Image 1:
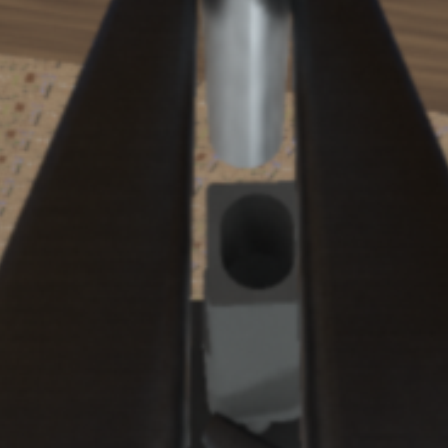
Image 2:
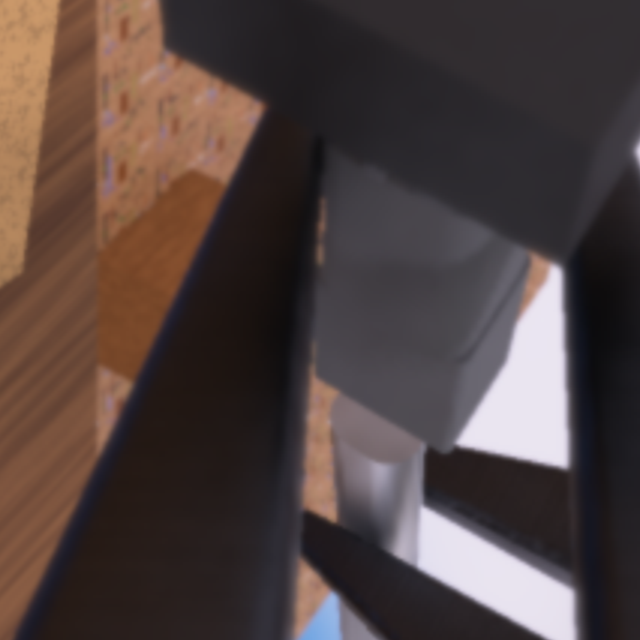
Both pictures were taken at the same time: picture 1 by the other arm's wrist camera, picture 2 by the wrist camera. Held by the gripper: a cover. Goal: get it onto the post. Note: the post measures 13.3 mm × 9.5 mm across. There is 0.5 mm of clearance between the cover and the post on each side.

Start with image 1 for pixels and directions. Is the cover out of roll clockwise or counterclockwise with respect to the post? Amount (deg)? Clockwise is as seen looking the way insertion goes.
3.7 degrees counterclockwise
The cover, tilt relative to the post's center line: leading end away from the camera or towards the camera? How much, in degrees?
2.7 degrees away
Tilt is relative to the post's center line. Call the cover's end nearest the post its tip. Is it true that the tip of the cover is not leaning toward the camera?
Yes
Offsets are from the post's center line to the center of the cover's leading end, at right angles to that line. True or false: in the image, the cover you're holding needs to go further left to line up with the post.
True
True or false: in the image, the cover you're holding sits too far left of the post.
False
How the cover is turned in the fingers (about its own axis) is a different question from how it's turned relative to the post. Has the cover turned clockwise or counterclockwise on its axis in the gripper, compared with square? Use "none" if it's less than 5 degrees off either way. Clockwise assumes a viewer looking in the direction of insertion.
clockwise
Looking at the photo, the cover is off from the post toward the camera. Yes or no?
Yes
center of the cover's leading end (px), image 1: (257, 240)
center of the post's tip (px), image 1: (244, 119)
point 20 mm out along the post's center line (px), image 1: (244, 184)
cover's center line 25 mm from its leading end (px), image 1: (257, 307)
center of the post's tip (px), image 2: (377, 421)
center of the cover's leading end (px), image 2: (411, 365)
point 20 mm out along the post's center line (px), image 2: (376, 354)
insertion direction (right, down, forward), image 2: [-0.04, 0.58, 0.81]
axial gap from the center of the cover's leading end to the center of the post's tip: 26.0 mm
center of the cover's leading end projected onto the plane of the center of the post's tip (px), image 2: (408, 454)
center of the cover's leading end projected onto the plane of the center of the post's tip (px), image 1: (259, 162)
